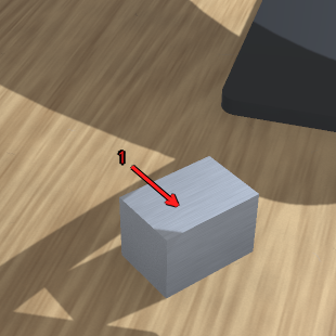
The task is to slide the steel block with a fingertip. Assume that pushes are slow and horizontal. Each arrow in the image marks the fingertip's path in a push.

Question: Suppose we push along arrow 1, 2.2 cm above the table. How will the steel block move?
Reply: It slides along with almost no turn.
